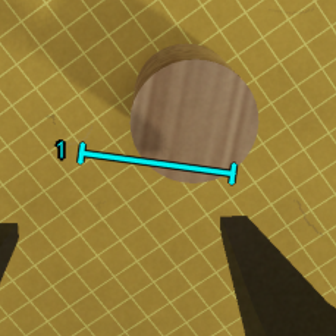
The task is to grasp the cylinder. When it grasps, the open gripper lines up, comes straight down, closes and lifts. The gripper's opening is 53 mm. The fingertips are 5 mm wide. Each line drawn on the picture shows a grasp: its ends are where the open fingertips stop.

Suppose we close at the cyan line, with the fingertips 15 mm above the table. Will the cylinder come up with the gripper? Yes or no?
No
